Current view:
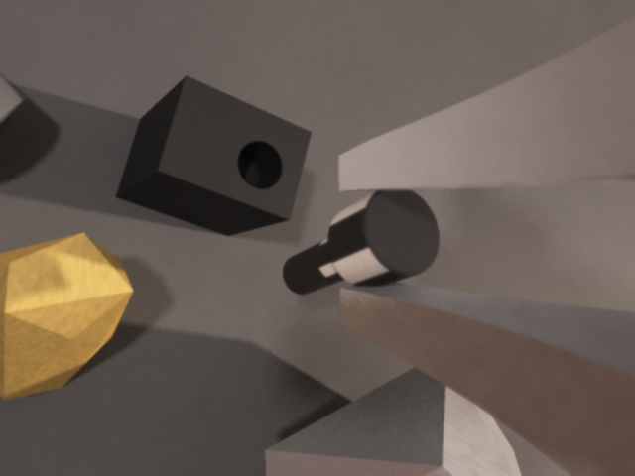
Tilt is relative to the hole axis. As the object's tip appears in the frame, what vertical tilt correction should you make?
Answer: Tip tilted up

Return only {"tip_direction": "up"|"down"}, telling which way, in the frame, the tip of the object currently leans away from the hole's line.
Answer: {"tip_direction": "down"}

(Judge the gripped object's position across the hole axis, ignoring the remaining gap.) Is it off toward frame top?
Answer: No

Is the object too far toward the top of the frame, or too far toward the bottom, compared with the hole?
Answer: Too far toward the bottom
